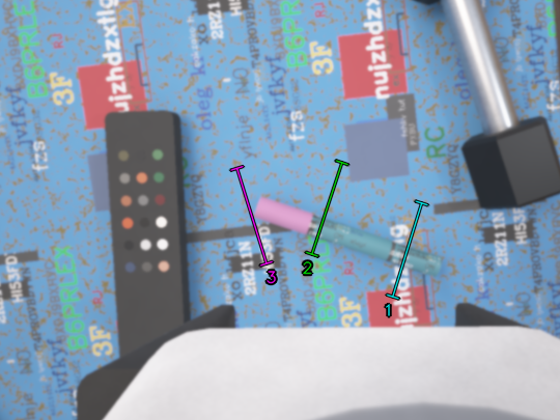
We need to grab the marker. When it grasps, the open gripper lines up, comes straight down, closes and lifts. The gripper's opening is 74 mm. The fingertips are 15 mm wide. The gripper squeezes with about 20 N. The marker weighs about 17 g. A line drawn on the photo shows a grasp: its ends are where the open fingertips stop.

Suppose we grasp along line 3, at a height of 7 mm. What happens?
It slips out as the fingers close.
